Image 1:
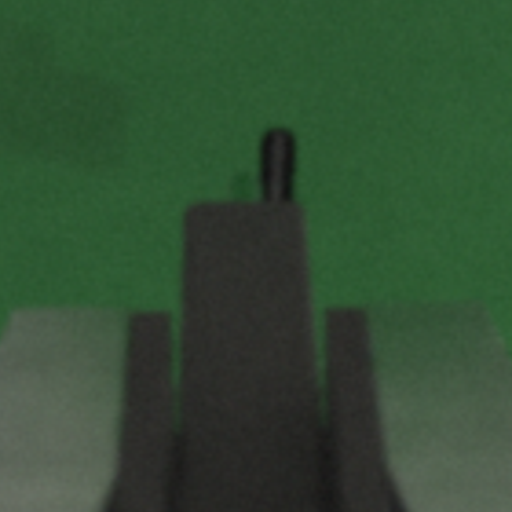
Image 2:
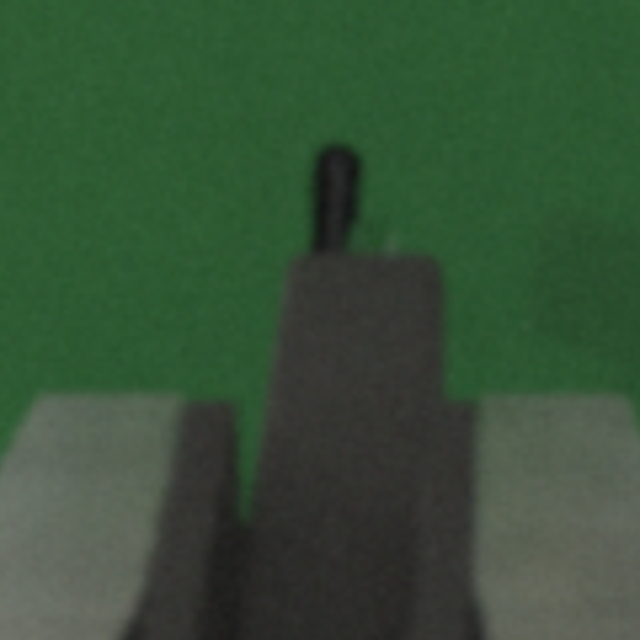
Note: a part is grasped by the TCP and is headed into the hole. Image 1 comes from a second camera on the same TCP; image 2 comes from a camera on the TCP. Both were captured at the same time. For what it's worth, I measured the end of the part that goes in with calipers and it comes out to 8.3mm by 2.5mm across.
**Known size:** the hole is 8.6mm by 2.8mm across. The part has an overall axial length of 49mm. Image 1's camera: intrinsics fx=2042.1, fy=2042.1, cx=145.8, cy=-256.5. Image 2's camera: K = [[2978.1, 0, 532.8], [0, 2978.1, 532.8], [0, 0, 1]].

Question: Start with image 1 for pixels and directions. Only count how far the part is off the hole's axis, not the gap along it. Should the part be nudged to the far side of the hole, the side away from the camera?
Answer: Yes

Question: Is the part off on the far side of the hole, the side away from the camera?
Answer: No

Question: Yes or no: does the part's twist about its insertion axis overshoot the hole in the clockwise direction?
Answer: No

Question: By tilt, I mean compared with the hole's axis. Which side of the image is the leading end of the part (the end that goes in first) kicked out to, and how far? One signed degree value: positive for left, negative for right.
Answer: 2°

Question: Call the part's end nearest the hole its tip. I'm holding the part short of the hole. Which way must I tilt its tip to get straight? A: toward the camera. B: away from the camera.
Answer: A

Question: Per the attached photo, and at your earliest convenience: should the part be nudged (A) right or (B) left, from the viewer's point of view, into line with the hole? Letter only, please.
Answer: A

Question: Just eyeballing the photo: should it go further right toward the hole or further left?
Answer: It should go further right.
